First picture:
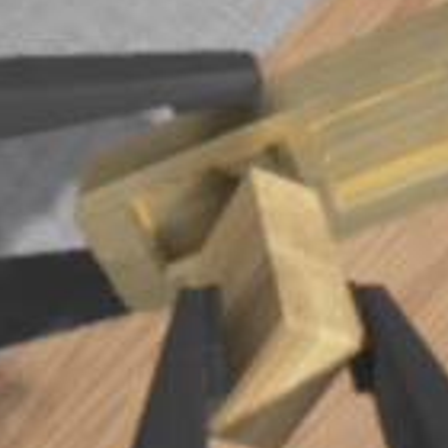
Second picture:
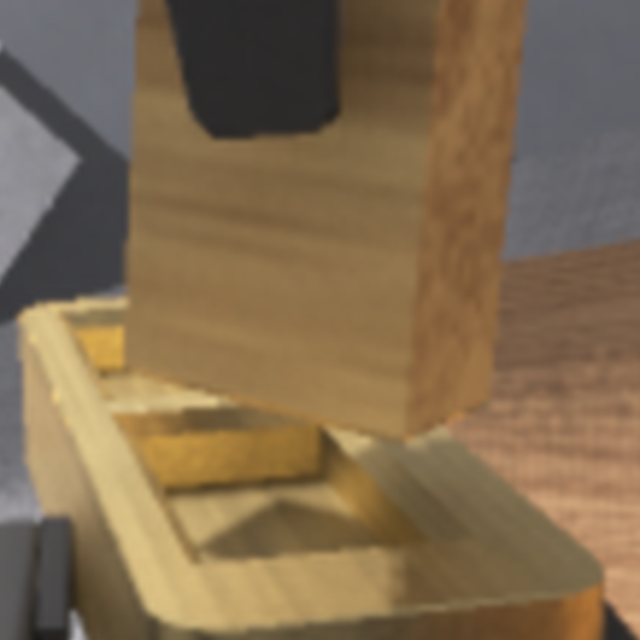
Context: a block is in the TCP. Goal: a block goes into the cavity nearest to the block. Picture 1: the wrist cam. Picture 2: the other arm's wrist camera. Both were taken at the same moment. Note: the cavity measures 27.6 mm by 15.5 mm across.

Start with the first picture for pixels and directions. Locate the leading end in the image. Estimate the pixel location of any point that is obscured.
(248, 230)
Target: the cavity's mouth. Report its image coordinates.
(221, 211)
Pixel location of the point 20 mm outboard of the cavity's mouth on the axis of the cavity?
(229, 278)
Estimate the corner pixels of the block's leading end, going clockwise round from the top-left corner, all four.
(252, 170), (307, 190), (245, 286), (193, 269)
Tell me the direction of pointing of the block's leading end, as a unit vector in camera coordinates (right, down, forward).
[-0.08, -0.55, 0.83]
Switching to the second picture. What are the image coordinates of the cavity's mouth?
(272, 468)
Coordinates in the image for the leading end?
(300, 393)
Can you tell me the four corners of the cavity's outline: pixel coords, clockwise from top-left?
(134, 419), (320, 404), (443, 530), (211, 552)
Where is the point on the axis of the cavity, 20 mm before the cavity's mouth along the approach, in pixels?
(271, 201)
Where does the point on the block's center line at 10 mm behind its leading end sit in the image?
(309, 264)
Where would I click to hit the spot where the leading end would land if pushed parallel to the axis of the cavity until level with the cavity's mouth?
(300, 449)
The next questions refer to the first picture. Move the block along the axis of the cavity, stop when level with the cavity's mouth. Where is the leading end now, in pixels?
(246, 217)
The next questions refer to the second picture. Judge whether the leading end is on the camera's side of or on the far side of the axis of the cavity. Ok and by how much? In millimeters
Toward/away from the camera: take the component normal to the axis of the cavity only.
Far side, 4.3 mm
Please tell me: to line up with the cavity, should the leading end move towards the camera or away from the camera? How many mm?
Towards, 4.3 mm
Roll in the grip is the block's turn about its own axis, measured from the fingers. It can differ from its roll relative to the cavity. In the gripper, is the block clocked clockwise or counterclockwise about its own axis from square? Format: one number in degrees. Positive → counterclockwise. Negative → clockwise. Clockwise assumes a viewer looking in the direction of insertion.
-26
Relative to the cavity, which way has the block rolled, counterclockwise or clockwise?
Counterclockwise
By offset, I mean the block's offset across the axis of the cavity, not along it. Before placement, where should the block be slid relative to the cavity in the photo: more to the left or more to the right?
It should be slid more to the left.
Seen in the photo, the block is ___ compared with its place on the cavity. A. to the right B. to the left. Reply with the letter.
A
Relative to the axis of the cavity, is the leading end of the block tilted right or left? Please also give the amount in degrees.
Left, 4 degrees
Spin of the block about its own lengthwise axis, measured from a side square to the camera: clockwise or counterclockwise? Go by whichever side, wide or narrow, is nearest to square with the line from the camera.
Clockwise
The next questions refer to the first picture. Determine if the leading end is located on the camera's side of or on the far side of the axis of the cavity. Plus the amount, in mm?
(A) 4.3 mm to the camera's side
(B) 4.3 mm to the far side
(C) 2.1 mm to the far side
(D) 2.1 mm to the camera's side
C
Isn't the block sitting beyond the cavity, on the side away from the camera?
Yes
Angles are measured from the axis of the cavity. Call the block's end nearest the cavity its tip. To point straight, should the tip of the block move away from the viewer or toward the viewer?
away
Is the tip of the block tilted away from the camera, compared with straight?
No
